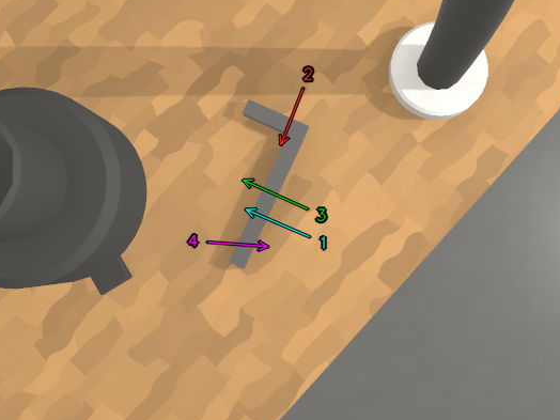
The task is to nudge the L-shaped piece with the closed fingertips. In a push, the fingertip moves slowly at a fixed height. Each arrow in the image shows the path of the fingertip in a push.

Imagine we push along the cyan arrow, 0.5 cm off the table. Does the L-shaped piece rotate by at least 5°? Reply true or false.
true
